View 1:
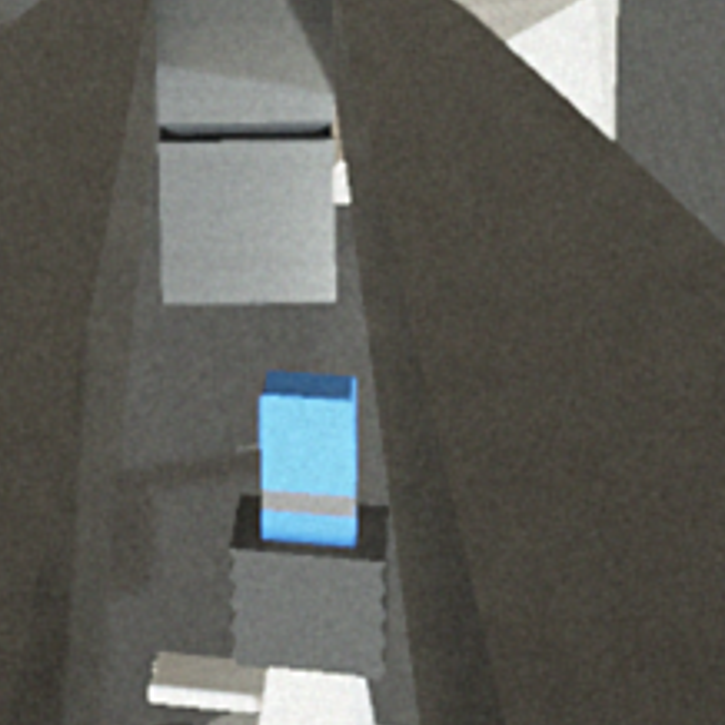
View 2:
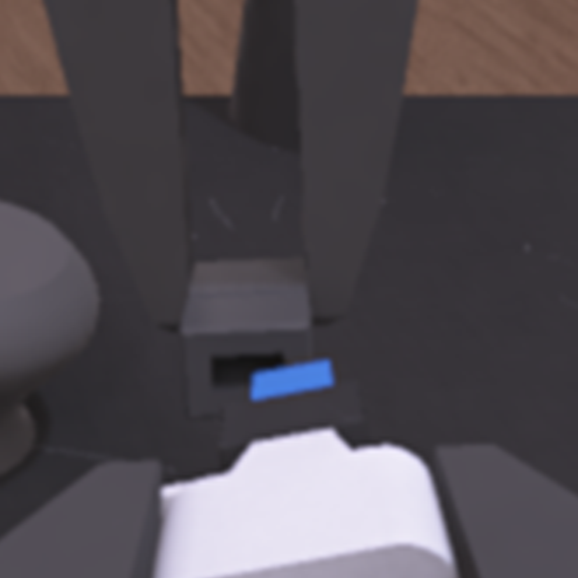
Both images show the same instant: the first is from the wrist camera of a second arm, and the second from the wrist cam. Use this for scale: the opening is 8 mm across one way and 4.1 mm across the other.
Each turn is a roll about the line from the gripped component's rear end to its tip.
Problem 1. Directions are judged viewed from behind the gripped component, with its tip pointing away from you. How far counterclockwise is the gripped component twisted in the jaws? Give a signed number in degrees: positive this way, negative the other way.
8
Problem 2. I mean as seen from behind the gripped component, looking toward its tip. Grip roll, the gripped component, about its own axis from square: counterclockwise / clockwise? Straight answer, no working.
Counterclockwise
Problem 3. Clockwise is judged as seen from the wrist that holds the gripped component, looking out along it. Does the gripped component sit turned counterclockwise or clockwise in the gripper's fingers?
Counterclockwise
